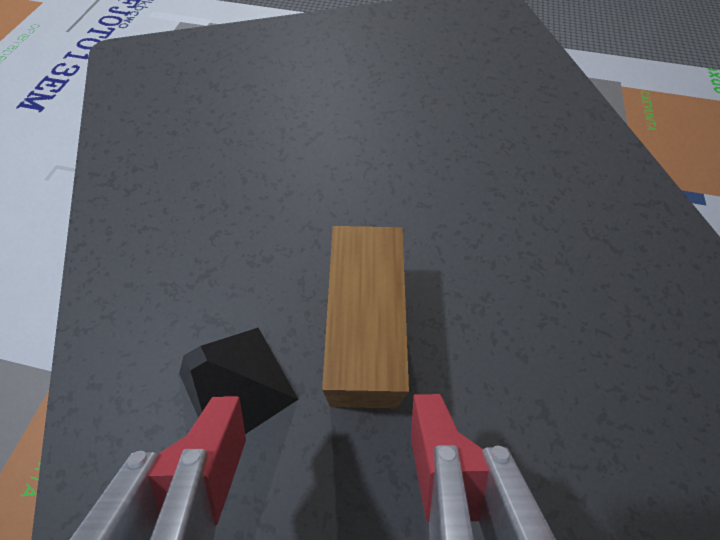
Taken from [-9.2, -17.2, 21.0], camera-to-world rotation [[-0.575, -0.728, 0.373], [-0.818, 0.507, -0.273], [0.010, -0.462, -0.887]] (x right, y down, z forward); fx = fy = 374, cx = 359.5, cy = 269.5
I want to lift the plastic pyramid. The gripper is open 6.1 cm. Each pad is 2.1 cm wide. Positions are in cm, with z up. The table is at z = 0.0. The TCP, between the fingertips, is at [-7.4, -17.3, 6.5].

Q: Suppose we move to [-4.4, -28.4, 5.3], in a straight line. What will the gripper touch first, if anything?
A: The block
